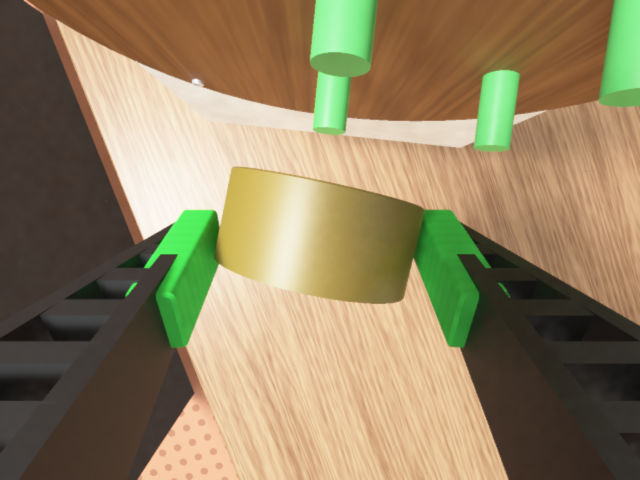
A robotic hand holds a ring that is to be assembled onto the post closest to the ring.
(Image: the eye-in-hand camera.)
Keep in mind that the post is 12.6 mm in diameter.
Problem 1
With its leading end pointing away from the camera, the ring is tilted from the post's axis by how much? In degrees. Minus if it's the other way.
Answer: 0
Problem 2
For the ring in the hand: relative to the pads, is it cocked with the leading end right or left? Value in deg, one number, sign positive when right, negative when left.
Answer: 12
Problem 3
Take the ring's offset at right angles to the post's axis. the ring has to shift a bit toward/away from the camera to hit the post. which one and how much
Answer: away, 4.1 mm
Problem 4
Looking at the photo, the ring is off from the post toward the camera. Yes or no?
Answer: Yes
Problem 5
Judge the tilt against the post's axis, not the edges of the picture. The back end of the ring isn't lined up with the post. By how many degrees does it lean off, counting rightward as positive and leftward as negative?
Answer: -6°
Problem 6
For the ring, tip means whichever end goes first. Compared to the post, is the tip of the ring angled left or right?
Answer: Right.
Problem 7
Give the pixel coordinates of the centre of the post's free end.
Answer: (340, 65)
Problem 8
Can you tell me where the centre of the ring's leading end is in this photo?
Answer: (327, 189)
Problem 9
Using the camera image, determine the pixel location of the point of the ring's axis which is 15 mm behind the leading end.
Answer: (312, 261)
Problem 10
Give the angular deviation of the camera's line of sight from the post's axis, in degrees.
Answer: 69 degrees
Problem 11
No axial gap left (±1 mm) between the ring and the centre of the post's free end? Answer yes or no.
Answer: no
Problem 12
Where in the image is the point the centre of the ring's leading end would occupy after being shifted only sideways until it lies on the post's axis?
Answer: (327, 190)
